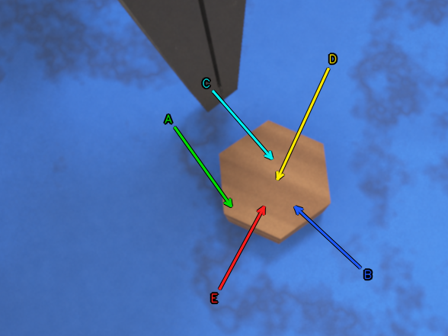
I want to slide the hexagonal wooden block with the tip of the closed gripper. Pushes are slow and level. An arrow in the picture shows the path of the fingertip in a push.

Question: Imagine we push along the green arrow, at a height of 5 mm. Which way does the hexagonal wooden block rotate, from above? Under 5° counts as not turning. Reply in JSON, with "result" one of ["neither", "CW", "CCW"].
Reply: {"result": "CCW"}
